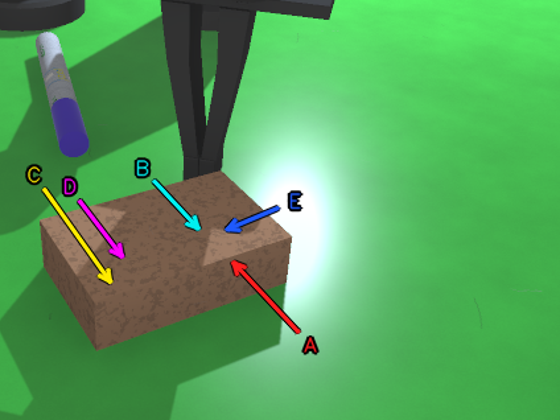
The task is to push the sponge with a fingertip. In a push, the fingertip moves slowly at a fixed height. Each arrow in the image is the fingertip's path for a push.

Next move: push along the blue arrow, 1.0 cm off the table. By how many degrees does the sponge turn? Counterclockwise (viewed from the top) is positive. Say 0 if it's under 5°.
0
